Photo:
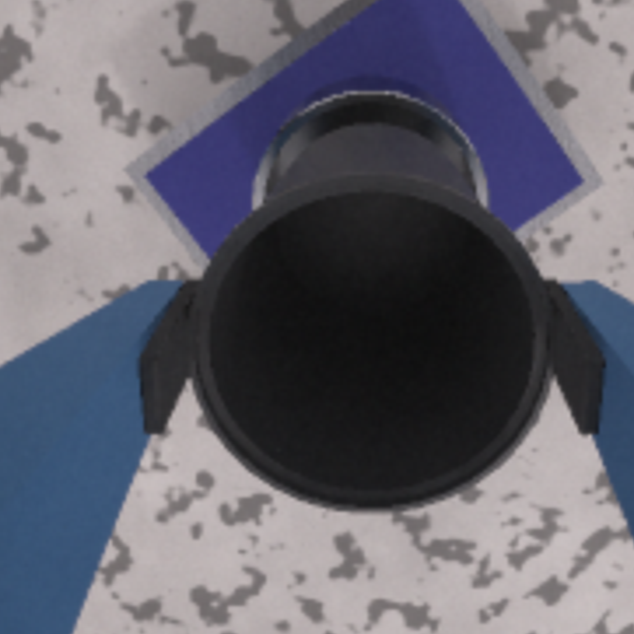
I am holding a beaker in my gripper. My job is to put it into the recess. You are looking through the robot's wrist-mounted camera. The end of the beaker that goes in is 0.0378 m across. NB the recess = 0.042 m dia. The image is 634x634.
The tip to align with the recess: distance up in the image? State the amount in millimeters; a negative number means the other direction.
1.0

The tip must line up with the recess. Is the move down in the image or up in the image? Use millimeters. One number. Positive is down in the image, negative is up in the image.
-1.0

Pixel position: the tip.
(372, 222)

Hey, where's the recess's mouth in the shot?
(370, 209)

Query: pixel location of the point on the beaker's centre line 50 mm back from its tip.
(371, 321)

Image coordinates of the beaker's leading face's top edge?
(372, 123)

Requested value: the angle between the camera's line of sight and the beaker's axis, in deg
15.6 degrees

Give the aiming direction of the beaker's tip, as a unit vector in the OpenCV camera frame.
[0.01, -0.25, 0.97]

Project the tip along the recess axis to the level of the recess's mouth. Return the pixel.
(372, 214)

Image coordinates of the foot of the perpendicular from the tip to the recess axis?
(370, 217)
